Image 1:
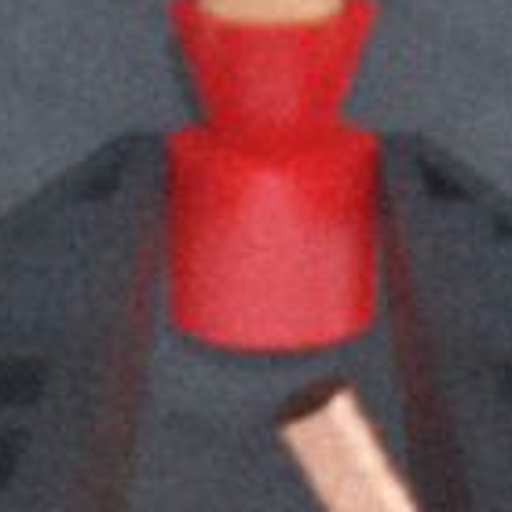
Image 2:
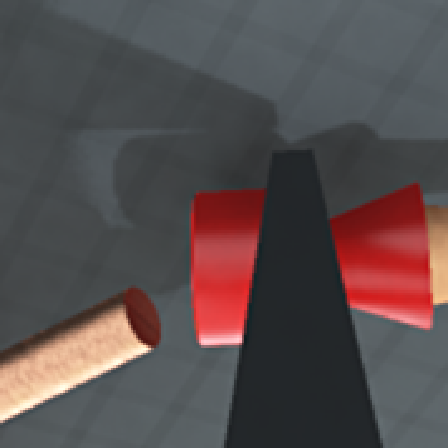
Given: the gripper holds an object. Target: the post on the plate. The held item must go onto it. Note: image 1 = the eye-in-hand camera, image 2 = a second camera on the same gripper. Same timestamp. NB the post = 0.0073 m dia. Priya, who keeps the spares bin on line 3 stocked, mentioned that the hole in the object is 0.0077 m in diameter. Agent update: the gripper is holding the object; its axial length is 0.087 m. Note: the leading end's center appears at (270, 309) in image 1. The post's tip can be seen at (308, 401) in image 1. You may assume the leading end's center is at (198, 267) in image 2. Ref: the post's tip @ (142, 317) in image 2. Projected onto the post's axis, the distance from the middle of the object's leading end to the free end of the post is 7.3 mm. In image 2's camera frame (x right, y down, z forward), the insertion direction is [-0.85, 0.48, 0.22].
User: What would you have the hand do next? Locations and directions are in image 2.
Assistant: Tilt the object's tail end 22° up in the image and 19° towards the camera, pivoting on its leading end. Shift the object 2.3 mm down in the image and 3.2 mm towards the camera. Then slide it straight on.
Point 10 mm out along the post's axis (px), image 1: (249, 301)
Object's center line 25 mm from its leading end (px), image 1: (270, 19)
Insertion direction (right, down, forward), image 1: [0.49, 0.85, 0.20]
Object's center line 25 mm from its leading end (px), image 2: (412, 254)
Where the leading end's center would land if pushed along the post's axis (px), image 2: (147, 292)
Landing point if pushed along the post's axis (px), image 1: (312, 380)
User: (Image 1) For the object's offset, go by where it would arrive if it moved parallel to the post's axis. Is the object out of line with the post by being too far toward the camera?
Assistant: No
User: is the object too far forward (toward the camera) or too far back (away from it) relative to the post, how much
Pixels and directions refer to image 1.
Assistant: too far back, 3.8 mm
